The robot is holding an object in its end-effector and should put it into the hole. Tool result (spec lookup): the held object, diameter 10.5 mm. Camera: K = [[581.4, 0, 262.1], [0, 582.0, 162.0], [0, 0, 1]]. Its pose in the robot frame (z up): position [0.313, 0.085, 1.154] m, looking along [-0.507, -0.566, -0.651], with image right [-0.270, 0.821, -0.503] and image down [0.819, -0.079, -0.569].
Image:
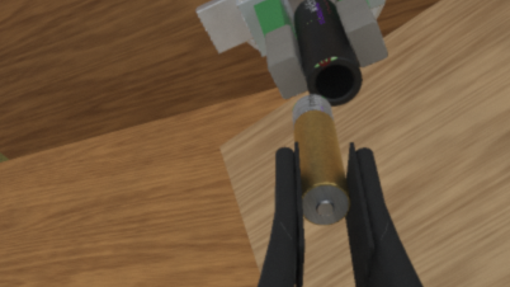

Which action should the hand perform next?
Swing the object's back end 7 degrees away from the camera, pivoting on its tip. Shift the object 8.1 mm right and 3.9 mm away from the camera. Then guide it straight in.
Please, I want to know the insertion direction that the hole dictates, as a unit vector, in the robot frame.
[-0.88, -0.44, -0.17]
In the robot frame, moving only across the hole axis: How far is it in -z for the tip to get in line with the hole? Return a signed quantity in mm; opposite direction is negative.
5.9
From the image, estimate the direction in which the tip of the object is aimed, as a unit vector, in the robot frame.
[-0.85, -0.44, -0.29]
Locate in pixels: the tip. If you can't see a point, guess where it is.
[311, 112]
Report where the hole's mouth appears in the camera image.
[334, 83]
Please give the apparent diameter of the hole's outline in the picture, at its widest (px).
39 px
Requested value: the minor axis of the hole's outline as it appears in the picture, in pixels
33 px
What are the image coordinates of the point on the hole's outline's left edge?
[316, 88]
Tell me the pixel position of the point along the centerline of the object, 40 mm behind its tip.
[323, 194]
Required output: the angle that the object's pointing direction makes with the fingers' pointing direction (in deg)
7 degrees
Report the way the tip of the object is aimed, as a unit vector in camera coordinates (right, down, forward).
[0.01, -0.50, 0.87]
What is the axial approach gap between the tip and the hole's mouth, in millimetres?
18.7 mm
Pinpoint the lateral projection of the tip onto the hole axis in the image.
[344, 116]
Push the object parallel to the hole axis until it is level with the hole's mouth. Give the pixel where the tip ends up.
[305, 79]
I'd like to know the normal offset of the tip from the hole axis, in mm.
9.0 mm
